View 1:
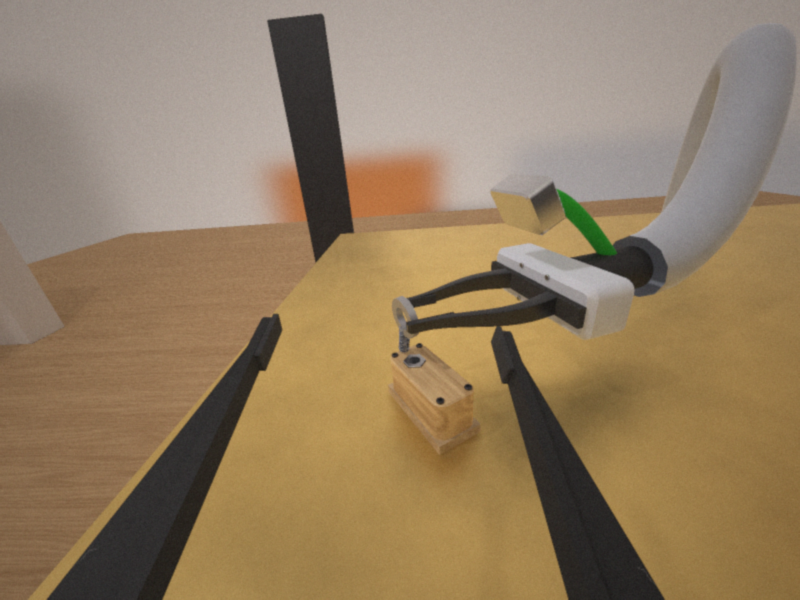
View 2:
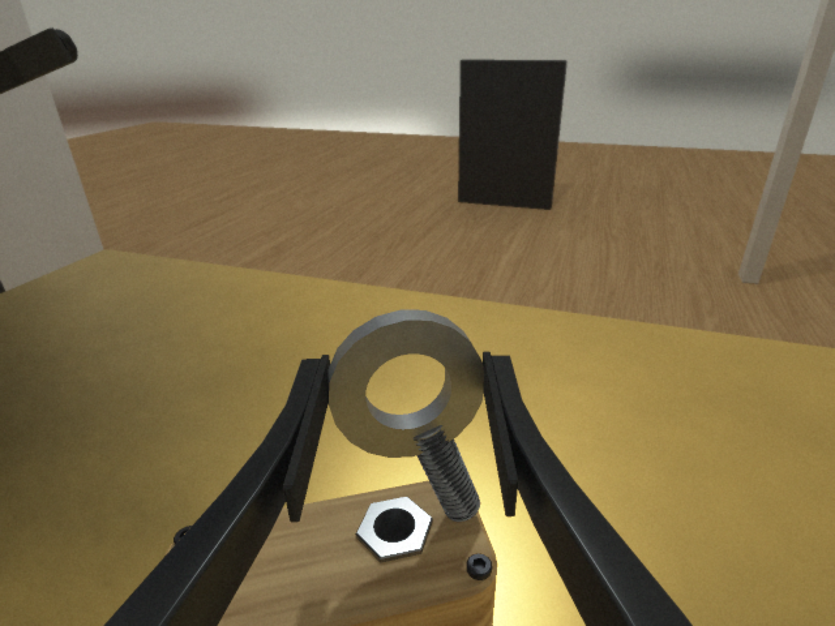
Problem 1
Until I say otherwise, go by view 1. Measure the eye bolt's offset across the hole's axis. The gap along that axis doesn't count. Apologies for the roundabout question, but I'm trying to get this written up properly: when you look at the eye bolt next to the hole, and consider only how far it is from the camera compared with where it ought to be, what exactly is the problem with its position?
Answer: It's too far from the camera

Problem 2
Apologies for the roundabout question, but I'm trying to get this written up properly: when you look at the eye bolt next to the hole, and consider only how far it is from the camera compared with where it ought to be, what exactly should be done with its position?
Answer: Move it closer to the camera

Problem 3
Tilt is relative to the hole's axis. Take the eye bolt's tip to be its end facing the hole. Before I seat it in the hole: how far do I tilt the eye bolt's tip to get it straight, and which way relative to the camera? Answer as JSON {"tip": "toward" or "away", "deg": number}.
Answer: {"tip": "toward", "deg": 18}

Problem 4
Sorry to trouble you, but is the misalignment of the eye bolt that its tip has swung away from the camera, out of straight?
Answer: Yes

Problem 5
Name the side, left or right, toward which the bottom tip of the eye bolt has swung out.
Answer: left

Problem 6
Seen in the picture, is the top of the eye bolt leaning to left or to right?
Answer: right

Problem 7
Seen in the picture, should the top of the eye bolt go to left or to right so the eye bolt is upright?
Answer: left

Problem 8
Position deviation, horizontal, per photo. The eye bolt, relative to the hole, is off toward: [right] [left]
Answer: Left

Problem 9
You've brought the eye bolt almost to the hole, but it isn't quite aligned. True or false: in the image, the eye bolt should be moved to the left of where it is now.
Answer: False

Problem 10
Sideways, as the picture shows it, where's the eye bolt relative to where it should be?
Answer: Too far left
